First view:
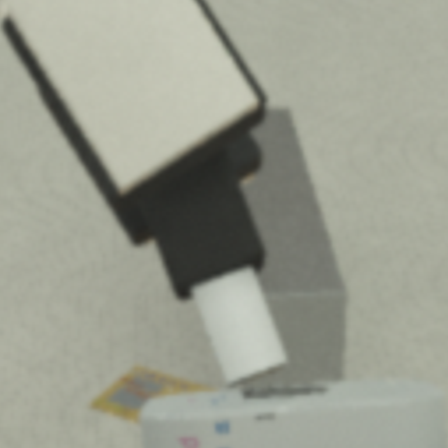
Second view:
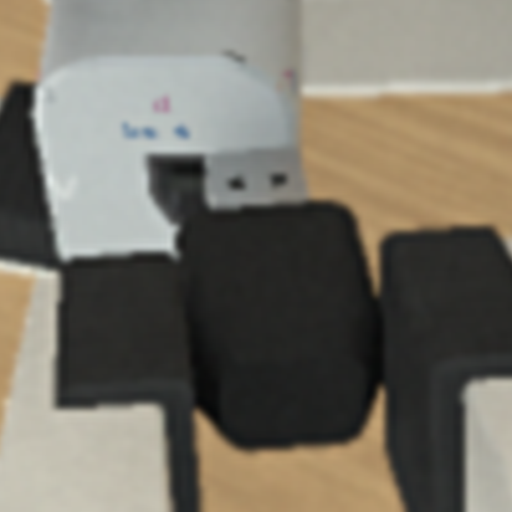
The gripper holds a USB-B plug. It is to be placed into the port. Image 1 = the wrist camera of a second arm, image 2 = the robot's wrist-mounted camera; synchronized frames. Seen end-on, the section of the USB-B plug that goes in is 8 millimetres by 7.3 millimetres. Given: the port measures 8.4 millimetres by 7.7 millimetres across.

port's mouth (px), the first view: (284, 391)
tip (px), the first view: (257, 376)
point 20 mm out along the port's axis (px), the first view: (273, 213)
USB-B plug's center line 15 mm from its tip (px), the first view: (212, 256)
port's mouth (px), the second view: (206, 190)
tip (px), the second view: (252, 183)
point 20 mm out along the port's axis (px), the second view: (192, 370)
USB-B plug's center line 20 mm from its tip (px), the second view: (277, 315)
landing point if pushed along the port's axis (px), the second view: (253, 169)
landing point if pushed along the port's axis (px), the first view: (258, 390)

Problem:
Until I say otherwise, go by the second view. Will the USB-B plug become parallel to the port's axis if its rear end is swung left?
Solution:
yes

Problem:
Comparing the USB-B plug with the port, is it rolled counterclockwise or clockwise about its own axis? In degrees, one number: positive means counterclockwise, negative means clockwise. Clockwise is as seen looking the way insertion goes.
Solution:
0

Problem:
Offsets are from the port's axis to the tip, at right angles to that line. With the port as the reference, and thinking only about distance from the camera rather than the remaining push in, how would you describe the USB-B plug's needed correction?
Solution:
Further from the camera

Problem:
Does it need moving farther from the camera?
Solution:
Yes.

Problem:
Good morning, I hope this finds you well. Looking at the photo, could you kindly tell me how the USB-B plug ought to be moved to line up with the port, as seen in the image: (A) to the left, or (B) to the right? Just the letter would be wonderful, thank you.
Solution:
A

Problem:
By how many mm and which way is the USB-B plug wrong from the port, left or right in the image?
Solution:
4.0 mm right

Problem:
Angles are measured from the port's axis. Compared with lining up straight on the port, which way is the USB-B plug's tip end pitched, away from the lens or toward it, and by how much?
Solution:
Away from the lens, 17°

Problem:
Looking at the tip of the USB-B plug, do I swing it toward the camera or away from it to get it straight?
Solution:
Toward
